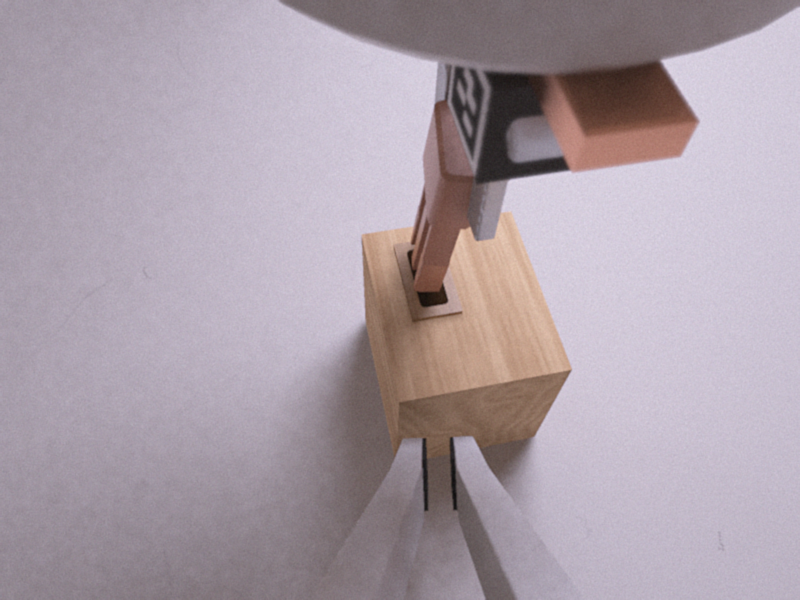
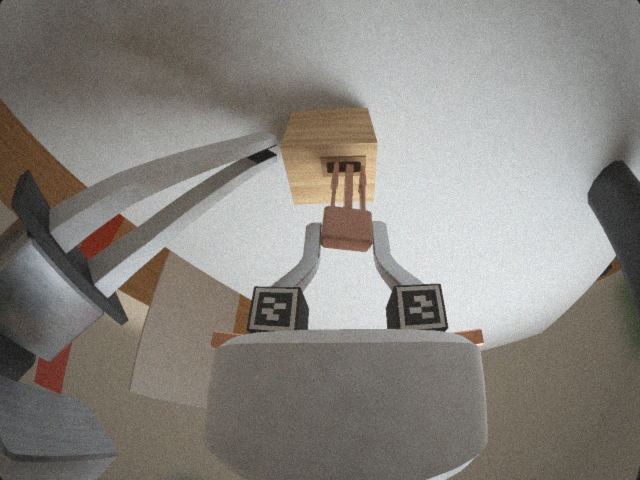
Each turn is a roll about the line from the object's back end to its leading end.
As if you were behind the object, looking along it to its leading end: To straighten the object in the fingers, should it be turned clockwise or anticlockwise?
anticlockwise

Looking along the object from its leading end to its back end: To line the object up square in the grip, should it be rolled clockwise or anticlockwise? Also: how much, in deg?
clockwise, 9 degrees

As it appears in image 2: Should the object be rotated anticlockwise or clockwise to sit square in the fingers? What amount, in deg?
anticlockwise, 9 degrees

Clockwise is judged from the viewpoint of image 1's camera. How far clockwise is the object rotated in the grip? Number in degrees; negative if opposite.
9
